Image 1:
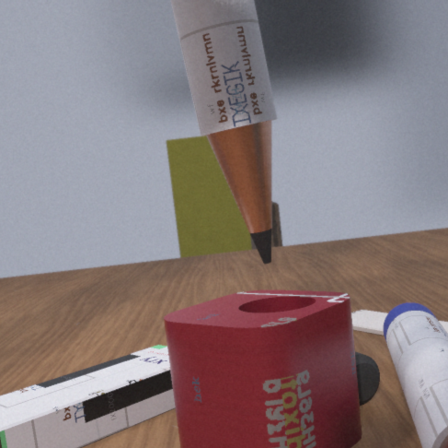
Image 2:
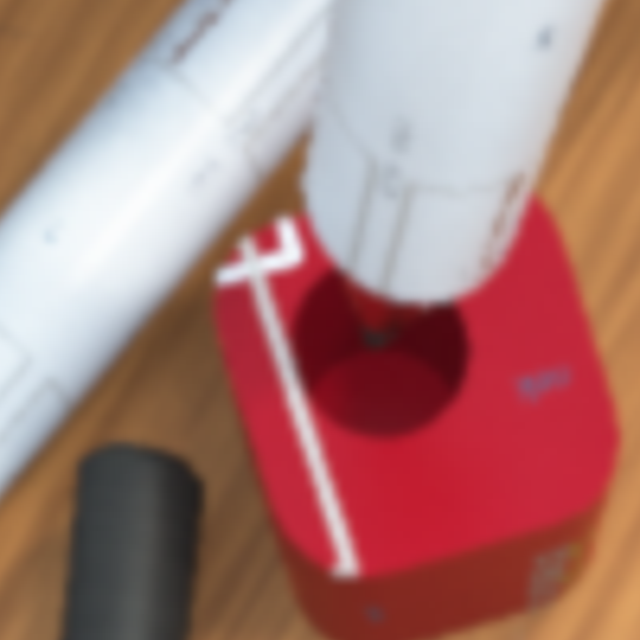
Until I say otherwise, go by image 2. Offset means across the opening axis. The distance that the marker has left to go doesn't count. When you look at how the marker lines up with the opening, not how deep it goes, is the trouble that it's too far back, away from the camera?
No

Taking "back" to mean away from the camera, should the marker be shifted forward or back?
back

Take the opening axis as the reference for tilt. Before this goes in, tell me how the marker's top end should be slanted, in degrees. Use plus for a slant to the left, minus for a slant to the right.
+7°

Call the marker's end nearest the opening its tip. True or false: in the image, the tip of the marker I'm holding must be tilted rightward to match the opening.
True

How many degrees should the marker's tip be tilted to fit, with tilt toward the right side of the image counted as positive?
7°
